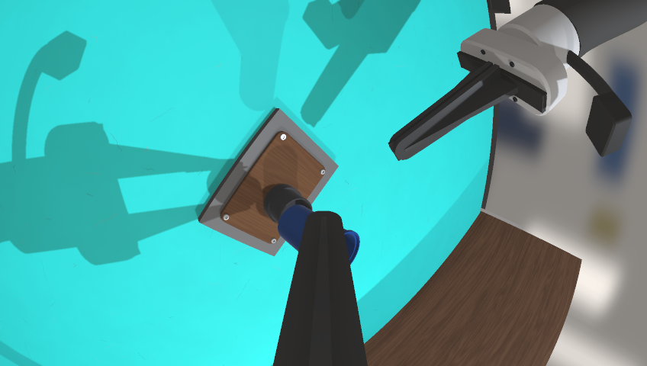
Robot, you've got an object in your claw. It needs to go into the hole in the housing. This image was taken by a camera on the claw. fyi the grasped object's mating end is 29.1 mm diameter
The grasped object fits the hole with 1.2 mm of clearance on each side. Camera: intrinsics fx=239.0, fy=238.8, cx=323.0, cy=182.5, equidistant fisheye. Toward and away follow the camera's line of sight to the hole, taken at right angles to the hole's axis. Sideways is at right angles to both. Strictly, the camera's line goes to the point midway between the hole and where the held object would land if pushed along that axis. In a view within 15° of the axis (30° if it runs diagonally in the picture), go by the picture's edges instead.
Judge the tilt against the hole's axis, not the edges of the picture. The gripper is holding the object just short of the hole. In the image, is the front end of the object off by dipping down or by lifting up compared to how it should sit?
down

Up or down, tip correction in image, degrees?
Up 5°

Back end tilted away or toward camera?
away

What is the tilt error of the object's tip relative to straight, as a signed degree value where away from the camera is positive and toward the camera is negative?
-4°

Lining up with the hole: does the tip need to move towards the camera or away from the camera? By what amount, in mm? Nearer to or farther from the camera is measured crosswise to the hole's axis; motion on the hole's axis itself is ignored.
20.0 mm away

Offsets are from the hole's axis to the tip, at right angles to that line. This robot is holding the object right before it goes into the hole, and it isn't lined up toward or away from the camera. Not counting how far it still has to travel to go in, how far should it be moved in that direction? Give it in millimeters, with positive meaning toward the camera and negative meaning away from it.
-20.0 mm
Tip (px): (294, 222)
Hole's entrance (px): (296, 215)
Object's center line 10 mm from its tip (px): (302, 228)
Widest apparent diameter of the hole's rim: 35 px
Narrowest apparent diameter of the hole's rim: 27 px
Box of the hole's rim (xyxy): [280, 199, 311, 231]
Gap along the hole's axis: 25.8 mm
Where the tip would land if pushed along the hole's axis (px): (279, 208)
